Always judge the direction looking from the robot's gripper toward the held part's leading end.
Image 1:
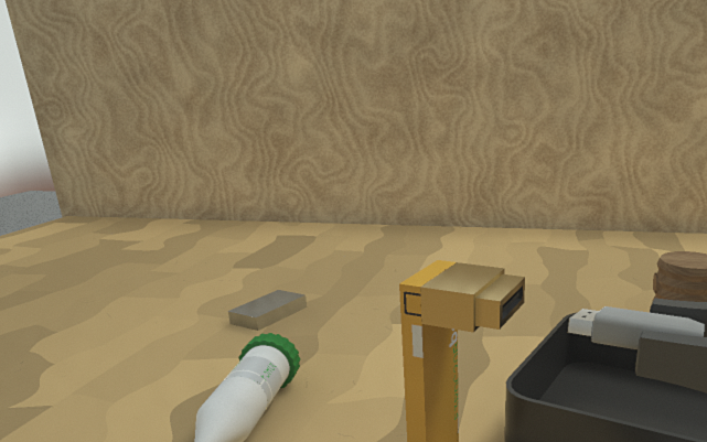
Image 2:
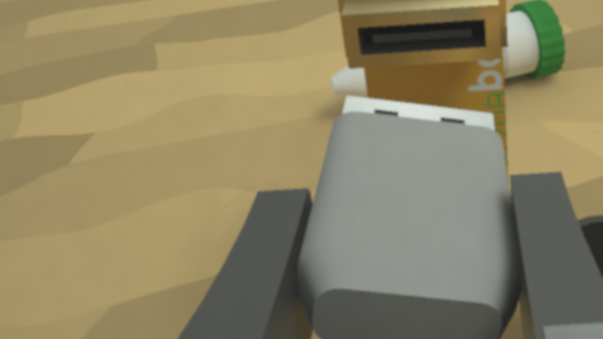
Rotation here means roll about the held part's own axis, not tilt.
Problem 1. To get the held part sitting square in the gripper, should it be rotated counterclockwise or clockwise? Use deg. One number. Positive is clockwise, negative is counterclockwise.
-12.4
